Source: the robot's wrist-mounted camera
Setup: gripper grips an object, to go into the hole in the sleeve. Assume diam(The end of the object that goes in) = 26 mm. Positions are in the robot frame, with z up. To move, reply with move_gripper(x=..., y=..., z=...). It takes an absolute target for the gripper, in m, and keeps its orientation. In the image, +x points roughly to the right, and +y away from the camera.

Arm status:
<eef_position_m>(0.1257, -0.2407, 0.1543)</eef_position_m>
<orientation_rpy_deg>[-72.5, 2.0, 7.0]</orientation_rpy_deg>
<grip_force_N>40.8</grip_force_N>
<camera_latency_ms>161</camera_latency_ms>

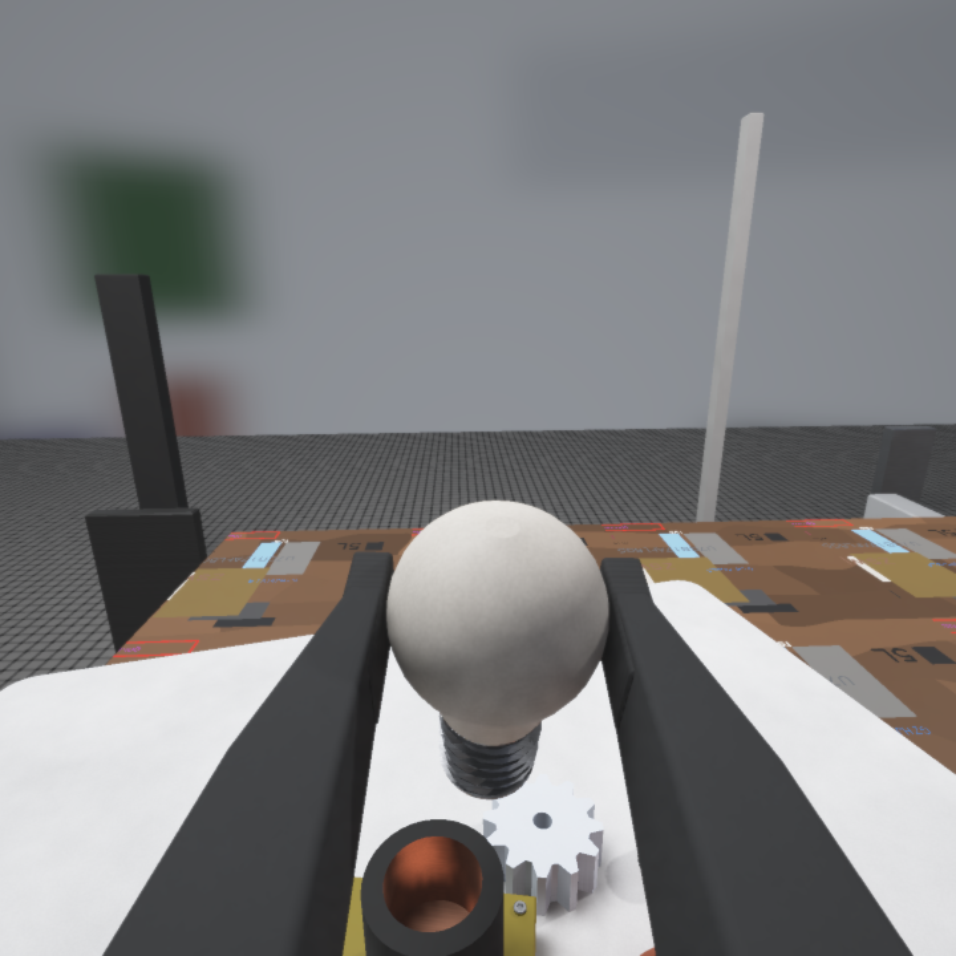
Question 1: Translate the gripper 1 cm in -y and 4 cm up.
move_gripper(x=0.1257, y=-0.2507, z=0.1943)
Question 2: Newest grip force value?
40.8 N
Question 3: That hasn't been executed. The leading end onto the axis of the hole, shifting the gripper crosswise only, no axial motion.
move_gripper(x=0.1110, y=-0.2473, z=0.1543)
